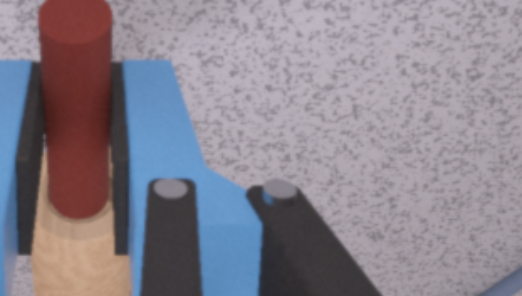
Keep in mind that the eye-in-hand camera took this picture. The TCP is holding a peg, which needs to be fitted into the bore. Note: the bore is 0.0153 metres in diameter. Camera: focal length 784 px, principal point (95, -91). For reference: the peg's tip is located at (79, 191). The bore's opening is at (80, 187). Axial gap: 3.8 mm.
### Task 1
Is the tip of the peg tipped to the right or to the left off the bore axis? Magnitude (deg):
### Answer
0°
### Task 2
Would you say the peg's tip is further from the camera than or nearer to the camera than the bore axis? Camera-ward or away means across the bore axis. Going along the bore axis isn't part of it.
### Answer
nearer
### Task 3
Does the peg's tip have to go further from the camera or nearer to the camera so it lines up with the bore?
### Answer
further
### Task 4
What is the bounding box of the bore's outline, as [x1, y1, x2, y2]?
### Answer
[46, 158, 113, 218]
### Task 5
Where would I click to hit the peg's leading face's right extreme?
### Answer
(109, 190)
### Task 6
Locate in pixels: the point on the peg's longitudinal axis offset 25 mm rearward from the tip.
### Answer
(77, 120)
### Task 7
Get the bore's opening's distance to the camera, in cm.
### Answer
18.8 cm
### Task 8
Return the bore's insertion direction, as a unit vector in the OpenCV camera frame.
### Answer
[0.00, 0.79, 0.61]
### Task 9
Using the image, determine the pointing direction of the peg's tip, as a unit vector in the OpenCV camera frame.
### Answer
[0.00, 0.79, 0.61]
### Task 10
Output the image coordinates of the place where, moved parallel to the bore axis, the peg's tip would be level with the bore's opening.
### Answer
(79, 201)
